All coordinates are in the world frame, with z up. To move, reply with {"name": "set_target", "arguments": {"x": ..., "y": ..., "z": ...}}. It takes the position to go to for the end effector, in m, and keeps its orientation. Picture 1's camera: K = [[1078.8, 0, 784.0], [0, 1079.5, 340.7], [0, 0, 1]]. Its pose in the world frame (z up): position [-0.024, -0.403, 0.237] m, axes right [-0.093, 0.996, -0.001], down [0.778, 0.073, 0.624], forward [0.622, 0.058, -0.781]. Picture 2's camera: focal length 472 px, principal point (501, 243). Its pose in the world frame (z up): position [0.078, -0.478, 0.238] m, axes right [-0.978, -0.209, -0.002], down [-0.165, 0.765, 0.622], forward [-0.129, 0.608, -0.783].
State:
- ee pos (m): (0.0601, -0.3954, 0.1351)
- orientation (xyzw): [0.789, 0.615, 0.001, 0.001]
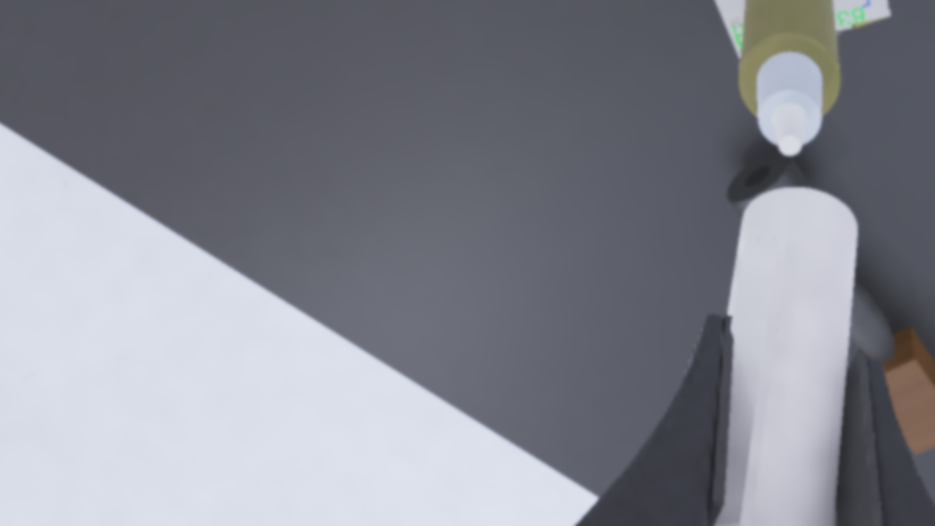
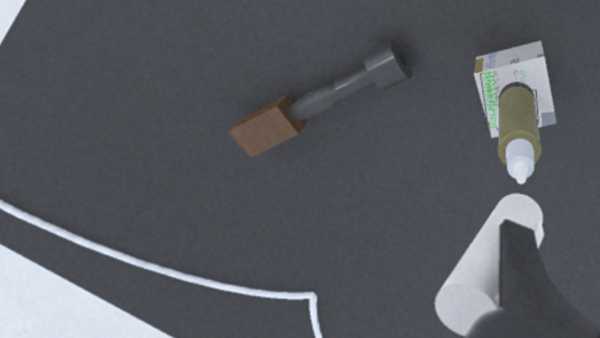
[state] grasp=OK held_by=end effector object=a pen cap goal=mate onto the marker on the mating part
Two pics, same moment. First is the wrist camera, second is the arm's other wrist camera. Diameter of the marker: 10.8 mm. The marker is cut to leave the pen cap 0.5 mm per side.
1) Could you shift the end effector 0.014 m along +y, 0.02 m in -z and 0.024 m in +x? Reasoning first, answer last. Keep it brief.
Now at (0.0601, -0.3954, 0.1351)
Move by (0.0240, 0.0140, -0.0200)
x: 0.0601 + 0.0240 = 0.0841
y: -0.3954 + 0.0140 = -0.3814
z: 0.1351 - 0.0200 = 0.1151
Answer: {"name": "set_target", "arguments": {"x": 0.0841, "y": -0.3814, "z": 0.1151}}
